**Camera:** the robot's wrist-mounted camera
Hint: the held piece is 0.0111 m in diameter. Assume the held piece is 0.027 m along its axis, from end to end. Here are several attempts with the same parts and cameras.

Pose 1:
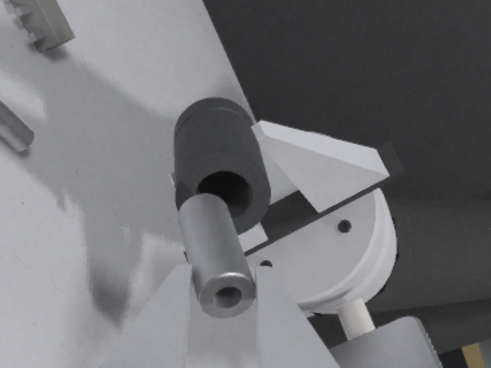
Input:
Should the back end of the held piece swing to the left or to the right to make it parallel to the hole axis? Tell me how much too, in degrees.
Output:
7 degrees left

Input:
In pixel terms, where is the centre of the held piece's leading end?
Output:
(203, 216)

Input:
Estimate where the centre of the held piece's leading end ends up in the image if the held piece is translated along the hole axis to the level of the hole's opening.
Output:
(201, 198)

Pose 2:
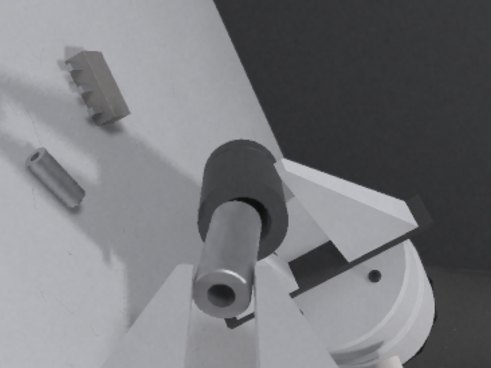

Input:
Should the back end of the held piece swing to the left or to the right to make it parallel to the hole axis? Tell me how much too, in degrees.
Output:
6 degrees right

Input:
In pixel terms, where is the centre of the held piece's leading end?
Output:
(236, 224)

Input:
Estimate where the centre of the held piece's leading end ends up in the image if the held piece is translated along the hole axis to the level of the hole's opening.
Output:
(236, 205)

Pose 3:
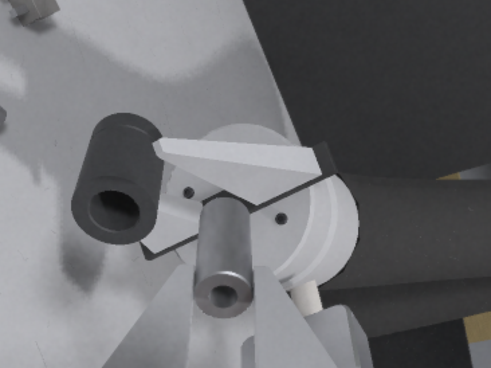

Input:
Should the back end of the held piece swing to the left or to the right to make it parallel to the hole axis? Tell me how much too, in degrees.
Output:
2 degrees right

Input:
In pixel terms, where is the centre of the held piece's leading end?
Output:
(225, 219)

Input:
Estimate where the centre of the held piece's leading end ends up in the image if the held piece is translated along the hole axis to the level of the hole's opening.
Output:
(225, 169)

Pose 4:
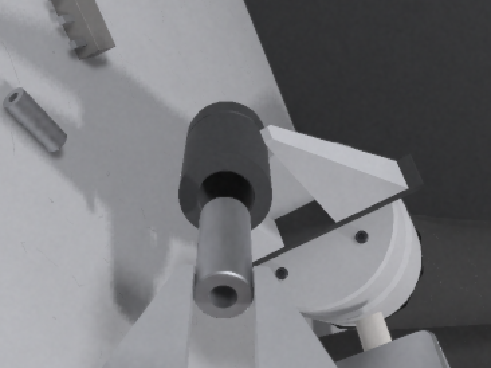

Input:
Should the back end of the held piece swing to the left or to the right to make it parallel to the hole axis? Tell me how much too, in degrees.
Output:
0 degrees

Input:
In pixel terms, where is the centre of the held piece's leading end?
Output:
(225, 219)

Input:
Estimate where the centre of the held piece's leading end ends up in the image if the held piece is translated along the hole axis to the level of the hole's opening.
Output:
(225, 197)

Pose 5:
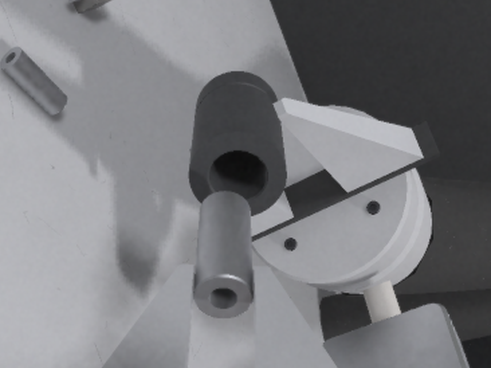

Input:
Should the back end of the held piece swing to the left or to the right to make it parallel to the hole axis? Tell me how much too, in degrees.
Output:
0 degrees

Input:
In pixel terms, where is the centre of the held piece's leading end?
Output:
(225, 212)

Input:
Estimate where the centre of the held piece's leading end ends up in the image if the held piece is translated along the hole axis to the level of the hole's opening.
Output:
(225, 192)

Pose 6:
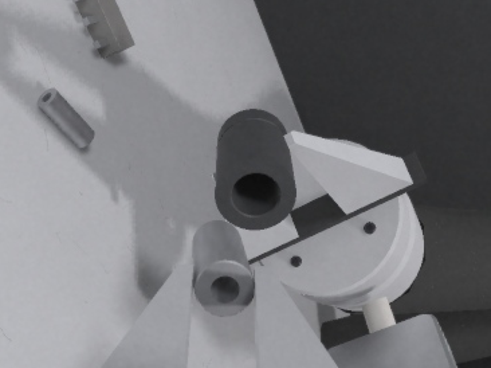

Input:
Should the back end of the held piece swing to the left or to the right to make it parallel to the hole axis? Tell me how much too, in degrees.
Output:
5 degrees left

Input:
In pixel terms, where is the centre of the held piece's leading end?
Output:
(217, 244)

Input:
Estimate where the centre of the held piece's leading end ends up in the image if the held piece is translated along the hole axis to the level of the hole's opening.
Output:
(219, 180)

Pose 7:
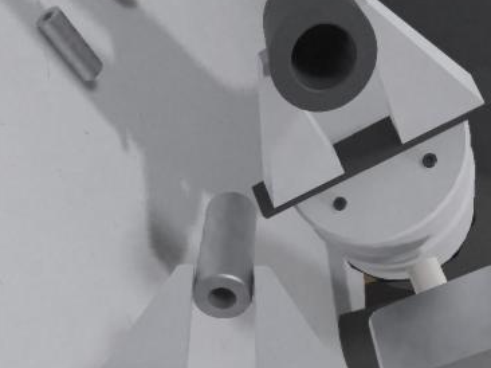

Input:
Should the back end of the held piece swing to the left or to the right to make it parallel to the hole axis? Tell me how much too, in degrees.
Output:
4 degrees right

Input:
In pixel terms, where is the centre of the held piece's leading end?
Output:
(231, 213)

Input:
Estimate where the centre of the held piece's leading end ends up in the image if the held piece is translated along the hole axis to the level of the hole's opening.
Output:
(231, 187)

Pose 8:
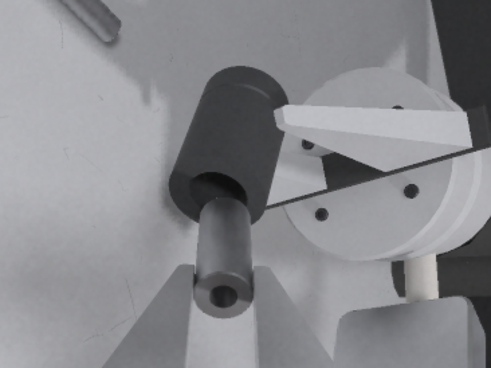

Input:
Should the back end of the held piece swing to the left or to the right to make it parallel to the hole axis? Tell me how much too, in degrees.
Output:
8 degrees left

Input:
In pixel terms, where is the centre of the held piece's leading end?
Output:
(225, 219)

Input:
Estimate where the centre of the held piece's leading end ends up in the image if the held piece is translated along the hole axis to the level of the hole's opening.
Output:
(228, 208)
